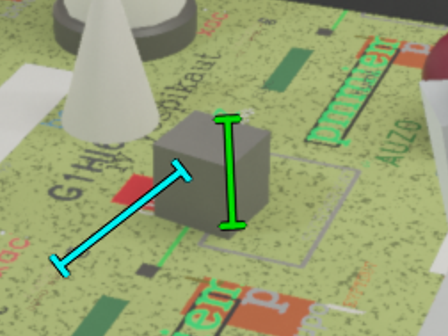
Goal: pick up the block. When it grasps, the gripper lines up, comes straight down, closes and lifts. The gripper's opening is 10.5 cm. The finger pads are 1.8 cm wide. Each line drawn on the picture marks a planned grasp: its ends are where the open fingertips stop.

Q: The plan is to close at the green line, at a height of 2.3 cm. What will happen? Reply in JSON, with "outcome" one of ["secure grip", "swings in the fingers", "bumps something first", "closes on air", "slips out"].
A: {"outcome": "secure grip"}
